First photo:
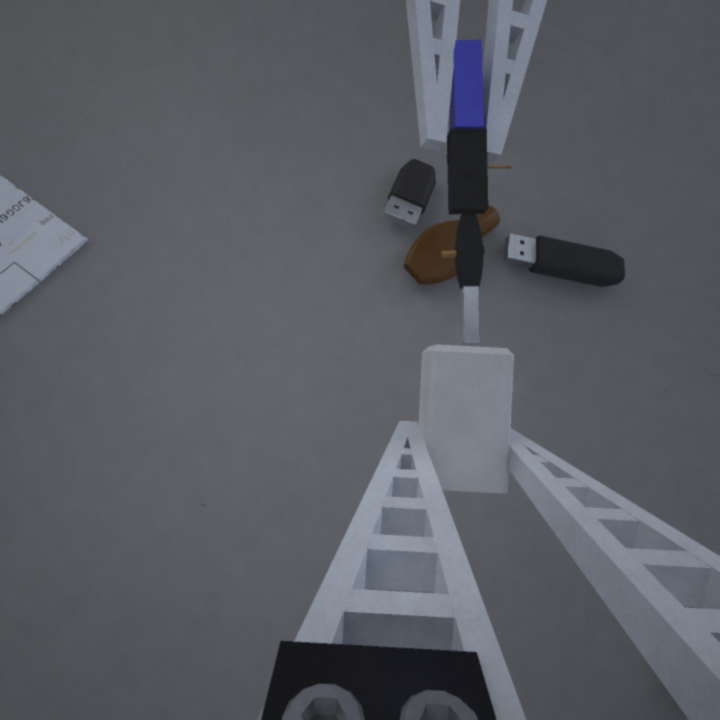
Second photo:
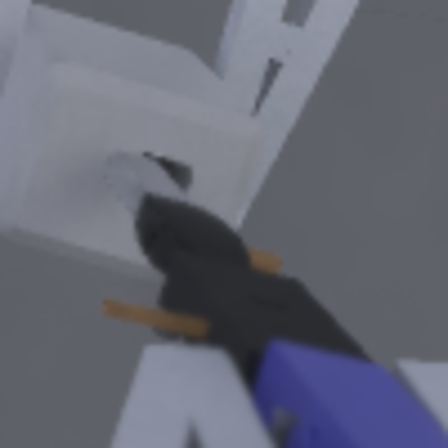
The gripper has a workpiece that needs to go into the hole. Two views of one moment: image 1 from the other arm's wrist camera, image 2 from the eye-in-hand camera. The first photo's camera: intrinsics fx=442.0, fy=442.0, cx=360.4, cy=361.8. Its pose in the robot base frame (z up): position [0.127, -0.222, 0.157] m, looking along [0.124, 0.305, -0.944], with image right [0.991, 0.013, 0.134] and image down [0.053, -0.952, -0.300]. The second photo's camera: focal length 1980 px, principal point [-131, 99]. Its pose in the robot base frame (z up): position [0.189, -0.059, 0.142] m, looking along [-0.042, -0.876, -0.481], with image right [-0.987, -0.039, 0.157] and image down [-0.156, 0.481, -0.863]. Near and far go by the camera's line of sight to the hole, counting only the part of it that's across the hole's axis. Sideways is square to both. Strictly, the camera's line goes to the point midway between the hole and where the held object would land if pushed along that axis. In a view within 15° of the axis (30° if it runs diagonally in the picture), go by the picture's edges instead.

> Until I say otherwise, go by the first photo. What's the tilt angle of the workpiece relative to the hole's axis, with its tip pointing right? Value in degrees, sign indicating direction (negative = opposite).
4
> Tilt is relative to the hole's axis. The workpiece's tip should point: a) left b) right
a
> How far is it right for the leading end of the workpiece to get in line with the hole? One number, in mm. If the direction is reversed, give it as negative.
-2.7
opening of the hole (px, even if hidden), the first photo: [458, 346]
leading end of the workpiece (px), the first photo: [470, 343]
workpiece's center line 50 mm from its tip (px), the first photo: [466, 118]
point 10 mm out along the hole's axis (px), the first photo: [460, 301]
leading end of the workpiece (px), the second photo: [129, 168]
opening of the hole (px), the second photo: [161, 176]
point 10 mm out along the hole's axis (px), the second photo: [182, 210]
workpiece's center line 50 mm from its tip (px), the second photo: [330, 418]
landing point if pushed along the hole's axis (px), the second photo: [128, 165]
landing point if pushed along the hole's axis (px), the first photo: [470, 347]
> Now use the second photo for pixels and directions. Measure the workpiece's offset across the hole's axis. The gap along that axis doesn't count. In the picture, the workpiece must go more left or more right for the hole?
More right
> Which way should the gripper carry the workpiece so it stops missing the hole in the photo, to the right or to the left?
It should carry it to the right.
